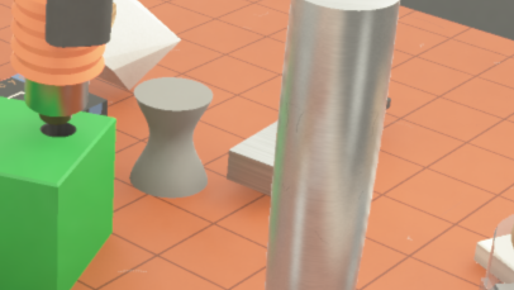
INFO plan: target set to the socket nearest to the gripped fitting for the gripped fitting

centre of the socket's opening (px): x=58, y=129
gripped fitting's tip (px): x=55, y=116
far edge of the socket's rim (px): x=58, y=121
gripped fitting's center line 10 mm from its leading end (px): x=56, y=84
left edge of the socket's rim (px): x=41, y=129
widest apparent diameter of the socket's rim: 34 px
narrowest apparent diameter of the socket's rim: 15 px
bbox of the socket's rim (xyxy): [41, 121, 75, 137]
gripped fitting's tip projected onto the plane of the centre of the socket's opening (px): x=55, y=127
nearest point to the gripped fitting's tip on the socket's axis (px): x=58, y=118
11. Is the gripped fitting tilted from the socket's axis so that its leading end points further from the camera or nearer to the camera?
further
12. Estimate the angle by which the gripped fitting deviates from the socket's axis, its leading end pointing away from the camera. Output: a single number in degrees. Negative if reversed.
+7
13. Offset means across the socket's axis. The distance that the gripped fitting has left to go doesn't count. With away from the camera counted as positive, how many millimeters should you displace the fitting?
-1 mm
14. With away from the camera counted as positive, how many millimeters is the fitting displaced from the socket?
1 mm
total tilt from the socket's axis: 7°
